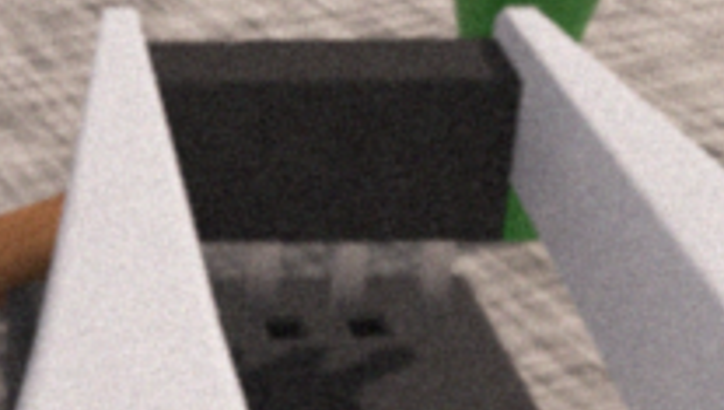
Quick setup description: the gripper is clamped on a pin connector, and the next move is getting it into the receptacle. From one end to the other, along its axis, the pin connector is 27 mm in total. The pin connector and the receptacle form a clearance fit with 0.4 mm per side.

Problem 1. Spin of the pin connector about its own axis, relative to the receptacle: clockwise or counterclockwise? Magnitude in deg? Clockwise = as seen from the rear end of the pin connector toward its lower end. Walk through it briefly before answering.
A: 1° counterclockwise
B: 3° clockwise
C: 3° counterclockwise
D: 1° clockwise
Across its lower end, its midline runs from [163, 314] to [442, 311]
Matched to the receptacle, that would run from [164, 317] to [441, 308]
So it's rolled about 3° clockwise
Final answer: B
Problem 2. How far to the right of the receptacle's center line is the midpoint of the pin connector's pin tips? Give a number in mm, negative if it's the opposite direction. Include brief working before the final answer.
Lower end at [302, 312], receptacle at [242, 328]
Gap along the axis ≈ 3.0 mm
Pushed straight in, it lands at [300, 340]
Its miss has a component of 58.1 px right
Scale that way ≈ 10.65 px/mm
Offset = 58.1 / 10.65 = 5.5 mm
Final answer: +5.5
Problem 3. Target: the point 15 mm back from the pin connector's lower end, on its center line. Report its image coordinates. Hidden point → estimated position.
[314, 173]
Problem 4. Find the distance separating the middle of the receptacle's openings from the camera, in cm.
20.4 cm
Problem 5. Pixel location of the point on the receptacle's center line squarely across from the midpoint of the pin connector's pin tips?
[245, 301]
